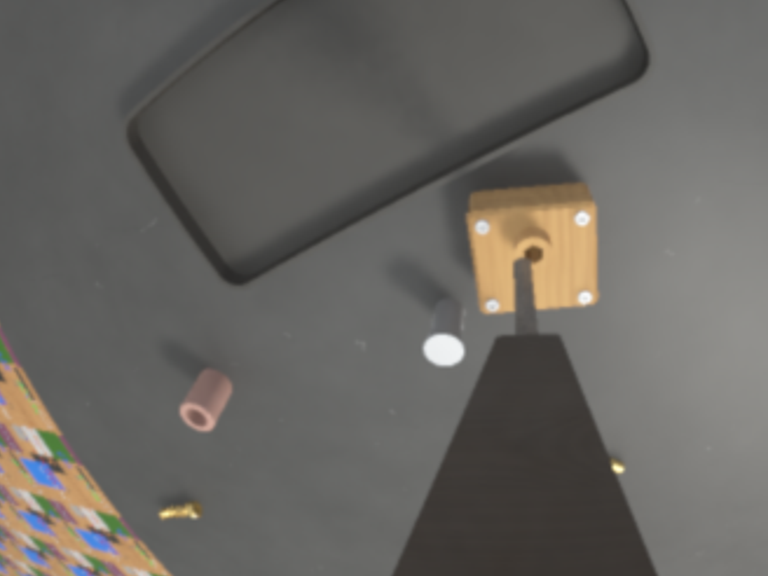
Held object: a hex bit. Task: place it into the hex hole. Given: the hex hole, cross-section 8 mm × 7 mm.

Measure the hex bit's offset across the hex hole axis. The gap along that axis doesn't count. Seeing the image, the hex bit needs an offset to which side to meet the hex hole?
The right
